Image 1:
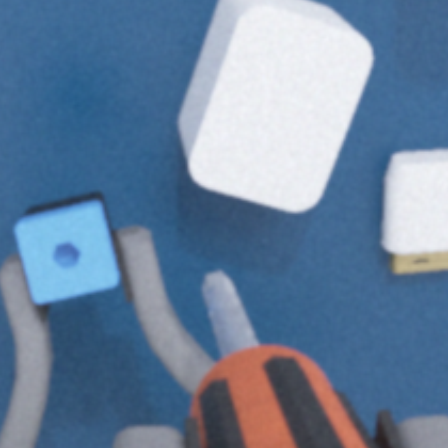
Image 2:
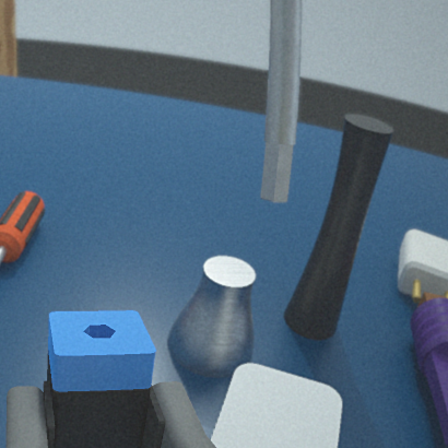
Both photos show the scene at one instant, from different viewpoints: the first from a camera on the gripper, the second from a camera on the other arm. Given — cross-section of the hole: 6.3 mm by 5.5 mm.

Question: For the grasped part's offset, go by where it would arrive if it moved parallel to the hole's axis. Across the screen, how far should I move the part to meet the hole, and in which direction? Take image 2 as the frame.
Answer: 29.2 mm to the left

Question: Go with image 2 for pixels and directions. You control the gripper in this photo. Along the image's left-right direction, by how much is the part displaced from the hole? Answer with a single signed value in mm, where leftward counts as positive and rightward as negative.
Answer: -29.2 mm

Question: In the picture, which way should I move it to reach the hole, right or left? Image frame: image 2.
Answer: left
